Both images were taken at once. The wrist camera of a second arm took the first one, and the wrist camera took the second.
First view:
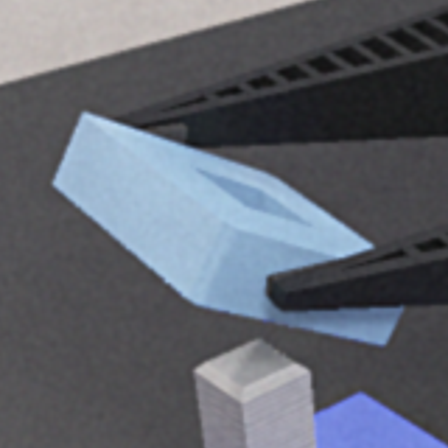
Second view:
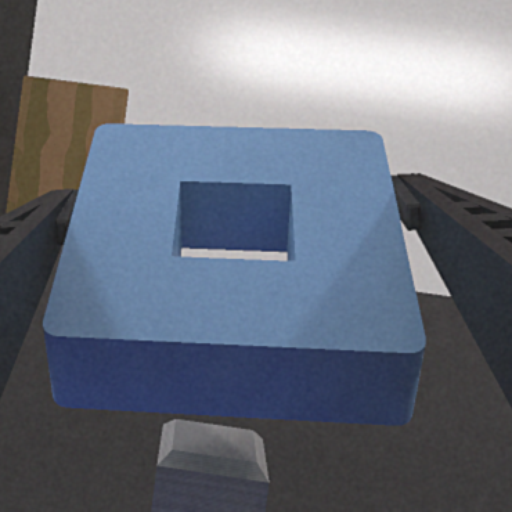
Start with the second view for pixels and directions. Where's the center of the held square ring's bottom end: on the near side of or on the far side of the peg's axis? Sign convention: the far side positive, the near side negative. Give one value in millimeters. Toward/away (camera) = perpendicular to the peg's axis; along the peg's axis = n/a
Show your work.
The second view: bottom at (232, 287), peg at (214, 439)
The first view: bottom at (222, 266), peg at (250, 362)
Let g be the gap along the axis, d the offset away from the second view's camera, and s the offset to the right in the second view
s ≈ -0.2 mm
In the second view it looks 24.0 mm out along the axis: 0.94 g + 0.35 d = 24.0
In the first view it looks -3.4 mm across the axis (right is positive): -0.87 d - 0.49 s = -3.4
Solving: g = 24.0 mm, d = 4.0 mm
Final answer: 4.0
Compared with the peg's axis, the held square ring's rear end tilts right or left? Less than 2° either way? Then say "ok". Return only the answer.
Left
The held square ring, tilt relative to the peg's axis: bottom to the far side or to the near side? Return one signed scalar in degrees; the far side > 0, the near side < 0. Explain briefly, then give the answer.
If it were straight, the held square ring would be seen about 78° from end-on
It's seen about 46° from end-on
Its rear end leans 78 - 46 = 32° to the near side, so its bottom points to the far side
Final answer: 32
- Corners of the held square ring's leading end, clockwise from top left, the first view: (47, 181), (244, 236), (389, 347), (193, 305)
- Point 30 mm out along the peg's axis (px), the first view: (235, 233)
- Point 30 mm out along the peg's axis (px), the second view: (237, 257)
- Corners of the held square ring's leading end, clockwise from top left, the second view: (102, 187), (372, 196), (414, 428), (49, 408)
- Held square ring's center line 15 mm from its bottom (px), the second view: (234, 218)
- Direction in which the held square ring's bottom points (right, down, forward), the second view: [0.03, 0.85, 0.53]
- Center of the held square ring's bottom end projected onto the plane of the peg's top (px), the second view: (214, 430)
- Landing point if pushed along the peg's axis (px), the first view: (234, 369)
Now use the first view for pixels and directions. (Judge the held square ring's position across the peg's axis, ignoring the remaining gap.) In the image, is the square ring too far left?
Yes
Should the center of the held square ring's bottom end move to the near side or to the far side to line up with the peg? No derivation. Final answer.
Far side
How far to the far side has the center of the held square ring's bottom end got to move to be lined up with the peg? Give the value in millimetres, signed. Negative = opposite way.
2.1
